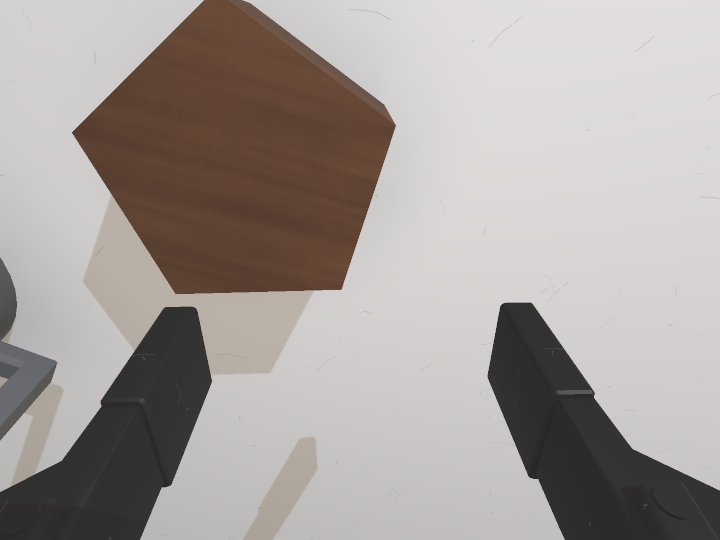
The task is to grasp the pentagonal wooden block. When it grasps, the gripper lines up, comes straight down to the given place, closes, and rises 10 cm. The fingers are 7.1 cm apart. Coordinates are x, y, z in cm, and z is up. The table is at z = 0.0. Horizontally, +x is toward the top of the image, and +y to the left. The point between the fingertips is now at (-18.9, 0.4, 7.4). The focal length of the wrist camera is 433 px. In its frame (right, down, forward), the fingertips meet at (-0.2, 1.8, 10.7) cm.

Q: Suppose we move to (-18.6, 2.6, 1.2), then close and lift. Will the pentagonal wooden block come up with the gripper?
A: No

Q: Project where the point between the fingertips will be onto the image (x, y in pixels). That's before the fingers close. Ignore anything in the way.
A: (289, 233)
